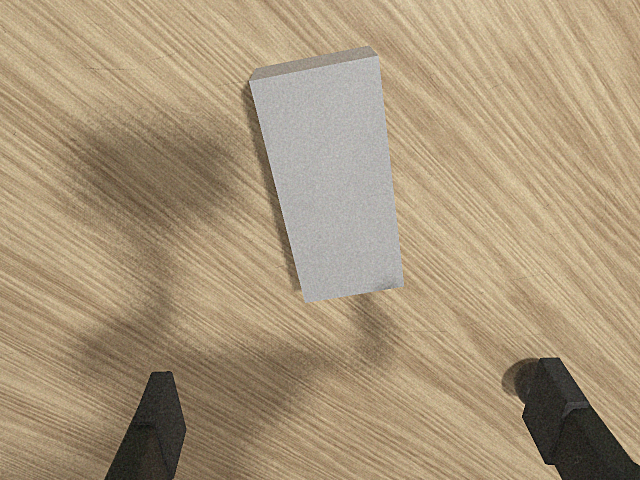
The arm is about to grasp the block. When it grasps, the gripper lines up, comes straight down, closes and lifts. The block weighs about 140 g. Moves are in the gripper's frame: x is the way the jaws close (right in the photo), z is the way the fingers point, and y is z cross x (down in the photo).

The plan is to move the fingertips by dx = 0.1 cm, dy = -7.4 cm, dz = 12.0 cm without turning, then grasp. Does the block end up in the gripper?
No
